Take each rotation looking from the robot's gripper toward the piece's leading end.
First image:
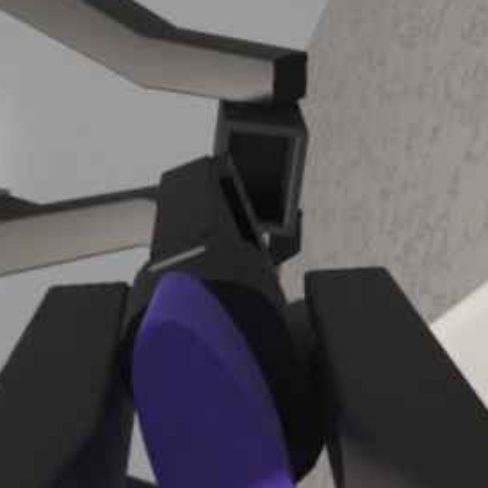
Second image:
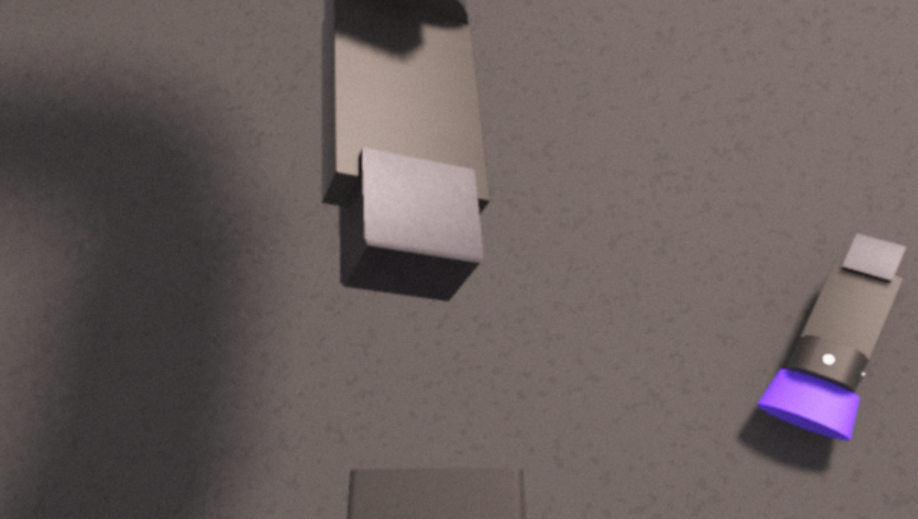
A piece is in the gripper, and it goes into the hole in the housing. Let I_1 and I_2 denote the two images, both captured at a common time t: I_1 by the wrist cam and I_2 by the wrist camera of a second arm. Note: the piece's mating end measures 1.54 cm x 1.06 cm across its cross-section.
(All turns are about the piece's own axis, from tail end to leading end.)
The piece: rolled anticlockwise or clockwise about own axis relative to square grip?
anticlockwise
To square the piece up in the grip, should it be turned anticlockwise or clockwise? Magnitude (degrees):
18 degrees clockwise
